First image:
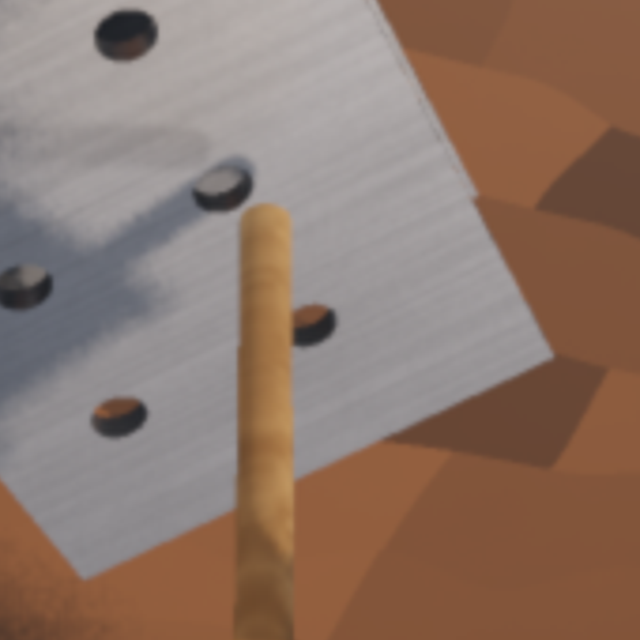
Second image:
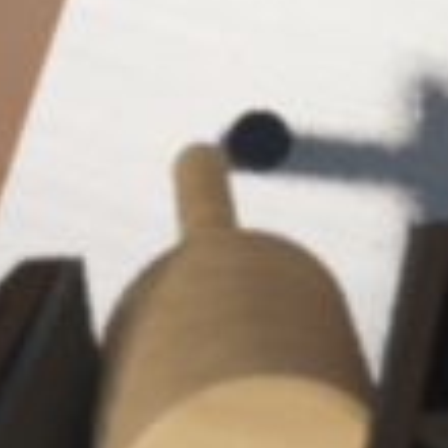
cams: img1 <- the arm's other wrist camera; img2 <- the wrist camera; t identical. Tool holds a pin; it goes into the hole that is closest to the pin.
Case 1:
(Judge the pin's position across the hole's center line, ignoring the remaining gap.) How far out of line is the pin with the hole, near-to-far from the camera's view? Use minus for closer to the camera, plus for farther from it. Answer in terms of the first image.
-1.8 mm
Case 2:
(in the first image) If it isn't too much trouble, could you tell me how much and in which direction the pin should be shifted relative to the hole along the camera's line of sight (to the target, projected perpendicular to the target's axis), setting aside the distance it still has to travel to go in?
1.8 mm away from the camera
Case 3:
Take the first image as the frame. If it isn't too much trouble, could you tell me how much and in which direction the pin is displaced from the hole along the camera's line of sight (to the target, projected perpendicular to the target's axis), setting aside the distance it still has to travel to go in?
1.8 mm toward the camera
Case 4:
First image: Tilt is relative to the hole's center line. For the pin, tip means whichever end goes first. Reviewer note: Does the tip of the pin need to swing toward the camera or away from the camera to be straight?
The tip needs to swing 5° away from the camera.
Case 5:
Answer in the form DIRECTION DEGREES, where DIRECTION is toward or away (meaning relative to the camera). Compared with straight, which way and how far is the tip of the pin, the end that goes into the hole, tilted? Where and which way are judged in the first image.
toward 5
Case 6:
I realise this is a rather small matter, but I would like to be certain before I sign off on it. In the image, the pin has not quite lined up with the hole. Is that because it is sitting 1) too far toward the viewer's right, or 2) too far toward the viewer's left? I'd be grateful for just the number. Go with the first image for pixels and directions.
1
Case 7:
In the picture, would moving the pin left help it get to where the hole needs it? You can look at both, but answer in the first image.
Yes
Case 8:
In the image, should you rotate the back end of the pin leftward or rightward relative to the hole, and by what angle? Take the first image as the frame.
Rightward, 15°
